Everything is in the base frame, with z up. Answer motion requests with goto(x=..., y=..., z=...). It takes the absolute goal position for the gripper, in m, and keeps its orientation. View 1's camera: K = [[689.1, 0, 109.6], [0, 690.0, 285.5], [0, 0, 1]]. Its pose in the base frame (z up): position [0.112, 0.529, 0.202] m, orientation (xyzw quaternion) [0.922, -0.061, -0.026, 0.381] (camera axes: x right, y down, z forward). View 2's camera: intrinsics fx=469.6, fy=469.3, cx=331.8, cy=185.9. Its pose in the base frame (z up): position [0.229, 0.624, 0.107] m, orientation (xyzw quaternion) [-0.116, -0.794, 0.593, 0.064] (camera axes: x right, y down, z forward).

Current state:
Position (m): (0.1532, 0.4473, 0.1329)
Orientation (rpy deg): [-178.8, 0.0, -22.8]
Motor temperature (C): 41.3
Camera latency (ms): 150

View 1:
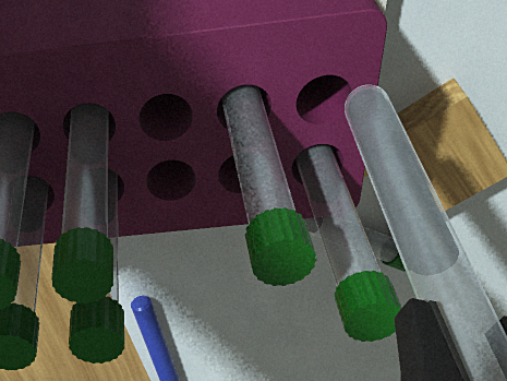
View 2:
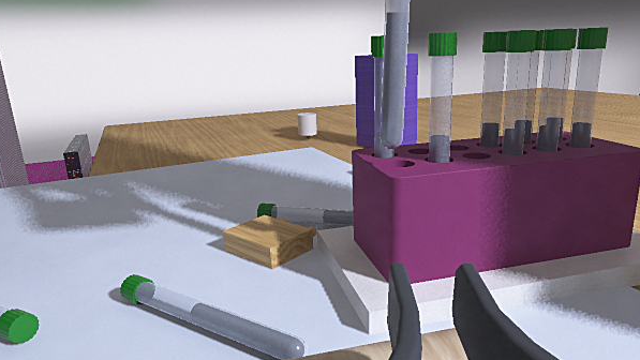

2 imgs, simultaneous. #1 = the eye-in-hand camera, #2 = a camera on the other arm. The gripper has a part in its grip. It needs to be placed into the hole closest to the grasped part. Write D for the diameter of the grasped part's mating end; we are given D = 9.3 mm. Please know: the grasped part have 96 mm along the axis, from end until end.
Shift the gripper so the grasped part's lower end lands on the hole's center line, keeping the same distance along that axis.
goto(x=0.1471, y=0.4425, z=0.1329)

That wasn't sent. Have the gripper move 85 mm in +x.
goto(x=0.2382, y=0.4473, z=0.1329)
